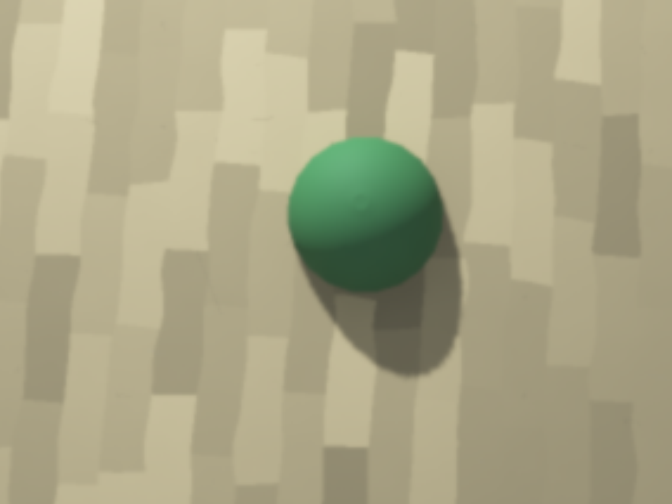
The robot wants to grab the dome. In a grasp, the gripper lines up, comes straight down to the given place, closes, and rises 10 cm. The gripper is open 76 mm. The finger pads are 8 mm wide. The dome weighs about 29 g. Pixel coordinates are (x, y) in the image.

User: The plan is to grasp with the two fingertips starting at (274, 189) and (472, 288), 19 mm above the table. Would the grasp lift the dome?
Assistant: No
